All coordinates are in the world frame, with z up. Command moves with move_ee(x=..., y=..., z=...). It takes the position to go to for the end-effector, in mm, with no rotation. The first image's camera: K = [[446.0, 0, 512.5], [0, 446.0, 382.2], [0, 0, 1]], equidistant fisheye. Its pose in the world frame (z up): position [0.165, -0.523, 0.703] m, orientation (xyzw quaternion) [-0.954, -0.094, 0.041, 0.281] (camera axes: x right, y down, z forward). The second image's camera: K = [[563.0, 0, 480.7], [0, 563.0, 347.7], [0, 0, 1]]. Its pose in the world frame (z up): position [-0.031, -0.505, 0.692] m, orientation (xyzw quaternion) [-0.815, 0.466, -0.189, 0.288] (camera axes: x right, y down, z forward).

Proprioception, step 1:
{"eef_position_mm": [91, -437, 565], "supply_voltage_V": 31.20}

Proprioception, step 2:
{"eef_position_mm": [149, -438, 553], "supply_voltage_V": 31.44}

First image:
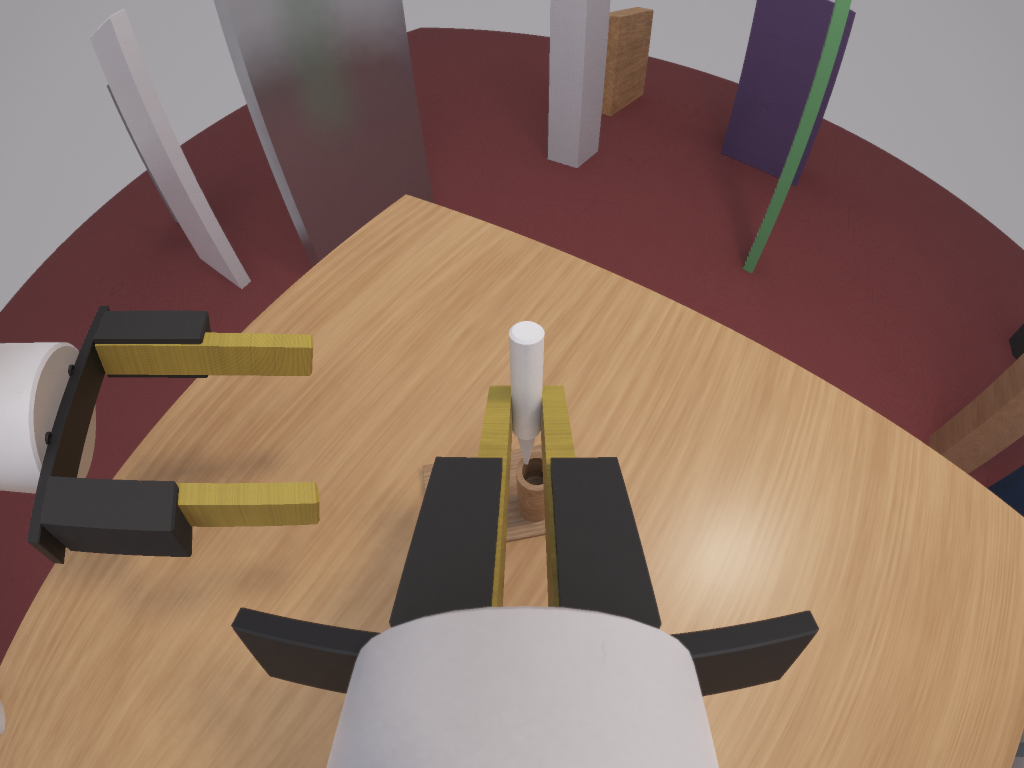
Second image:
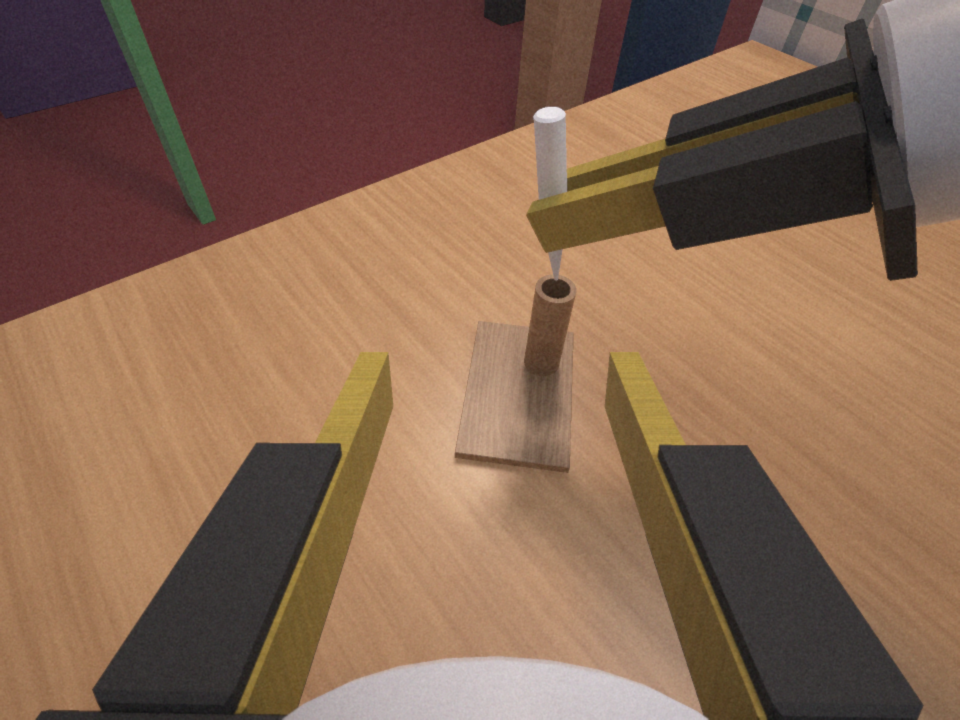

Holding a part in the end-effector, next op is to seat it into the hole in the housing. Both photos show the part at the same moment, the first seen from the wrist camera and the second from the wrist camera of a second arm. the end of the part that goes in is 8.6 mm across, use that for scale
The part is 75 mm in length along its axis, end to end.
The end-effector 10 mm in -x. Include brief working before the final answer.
Now at [149, -438, 553]
Move by [-10, 0, 0]
x: 149 - 10 = 139
y: -438 + 0 = -438
z: 553 + 0 = 553
Answer: move_ee(x=139, y=-438, z=553)
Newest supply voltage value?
31.44 V
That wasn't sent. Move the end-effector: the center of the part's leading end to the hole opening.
move_ee(x=154, y=-437, z=543)
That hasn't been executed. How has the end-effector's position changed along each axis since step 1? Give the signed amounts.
[58, -1, -12]
